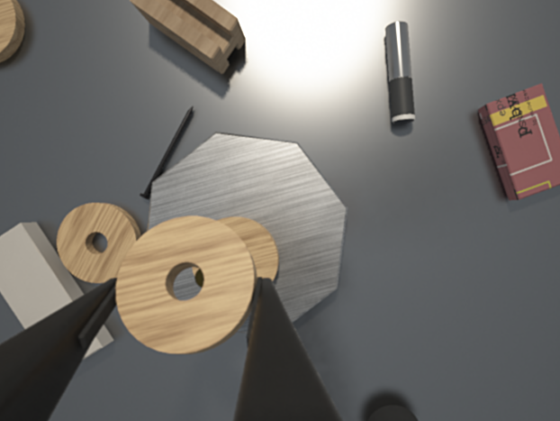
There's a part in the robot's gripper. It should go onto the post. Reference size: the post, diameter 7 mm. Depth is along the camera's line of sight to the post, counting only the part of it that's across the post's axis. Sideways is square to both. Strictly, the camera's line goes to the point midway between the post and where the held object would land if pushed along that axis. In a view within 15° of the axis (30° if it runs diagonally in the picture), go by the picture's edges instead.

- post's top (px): [205, 277]
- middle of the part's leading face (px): [191, 285]
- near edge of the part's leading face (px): [251, 254]
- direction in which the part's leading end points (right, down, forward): [0.05, 0.32, 0.95]
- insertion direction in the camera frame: [0.02, -0.05, 1.00]
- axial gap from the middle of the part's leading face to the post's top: 14.4 mm
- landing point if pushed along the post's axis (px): [205, 277]
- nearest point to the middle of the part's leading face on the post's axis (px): [191, 285]
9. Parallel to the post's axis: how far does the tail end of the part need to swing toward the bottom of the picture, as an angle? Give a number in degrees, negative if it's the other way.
19
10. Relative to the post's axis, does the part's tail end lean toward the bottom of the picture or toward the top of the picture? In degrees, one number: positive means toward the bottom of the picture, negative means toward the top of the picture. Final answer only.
-19
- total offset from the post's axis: 0.1 mm
